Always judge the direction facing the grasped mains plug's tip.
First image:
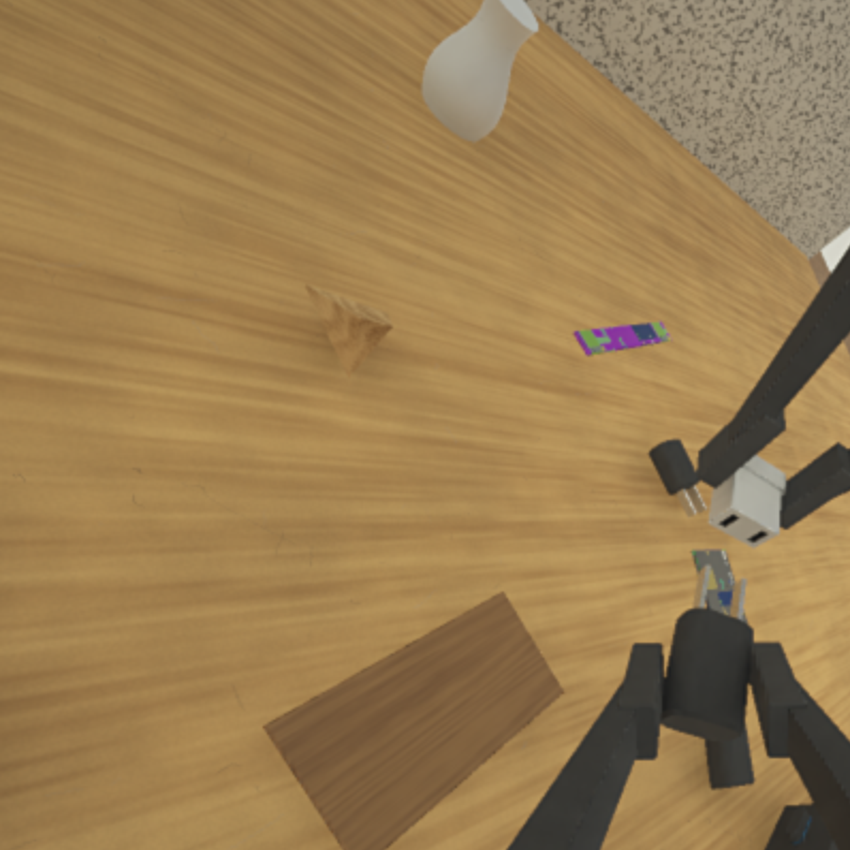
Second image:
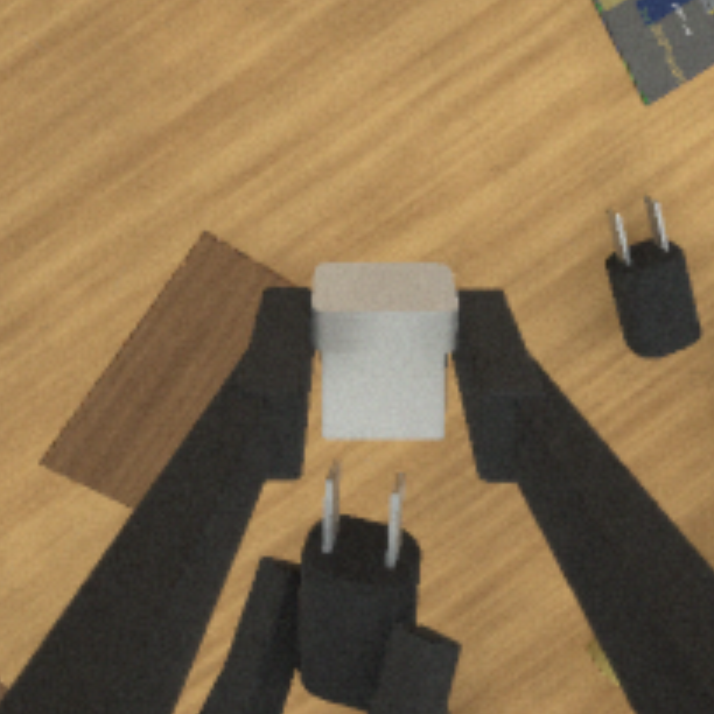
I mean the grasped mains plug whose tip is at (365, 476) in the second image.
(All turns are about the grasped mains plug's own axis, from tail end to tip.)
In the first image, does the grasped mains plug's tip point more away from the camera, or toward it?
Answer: Away
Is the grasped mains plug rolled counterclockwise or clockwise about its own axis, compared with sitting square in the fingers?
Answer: Counterclockwise
